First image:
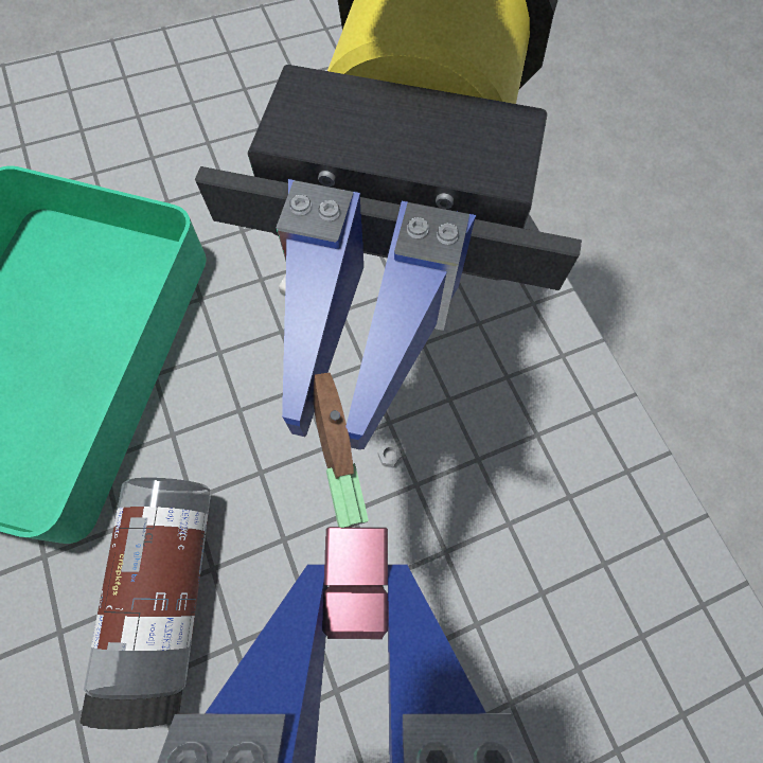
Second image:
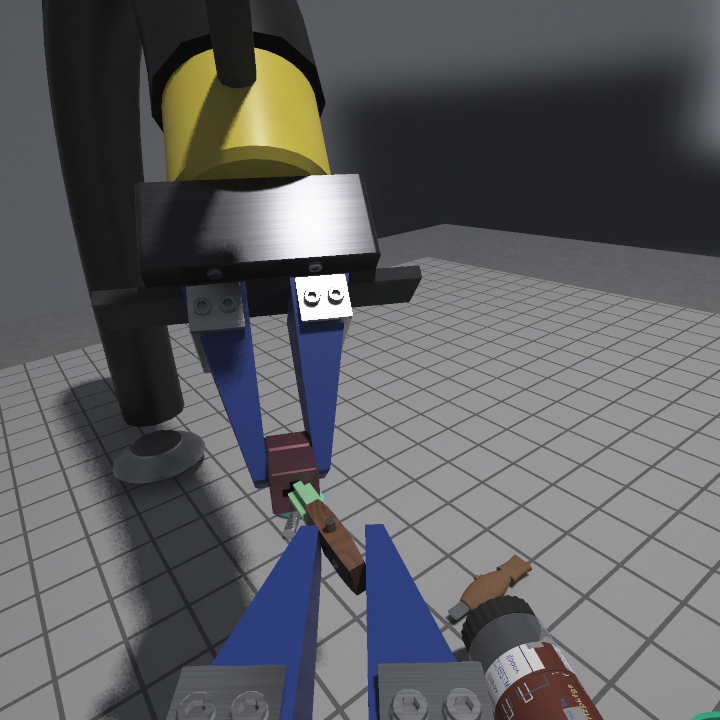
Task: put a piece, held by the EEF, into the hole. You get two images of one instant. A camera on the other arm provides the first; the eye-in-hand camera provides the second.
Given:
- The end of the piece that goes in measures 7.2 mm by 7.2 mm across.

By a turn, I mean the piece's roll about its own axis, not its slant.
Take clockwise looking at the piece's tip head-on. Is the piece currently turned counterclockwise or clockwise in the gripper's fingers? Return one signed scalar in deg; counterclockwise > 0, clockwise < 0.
-12

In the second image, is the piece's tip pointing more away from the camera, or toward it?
Away

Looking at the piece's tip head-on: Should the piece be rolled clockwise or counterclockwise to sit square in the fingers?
Counterclockwise

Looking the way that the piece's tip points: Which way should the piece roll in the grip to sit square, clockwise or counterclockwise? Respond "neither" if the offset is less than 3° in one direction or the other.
Clockwise
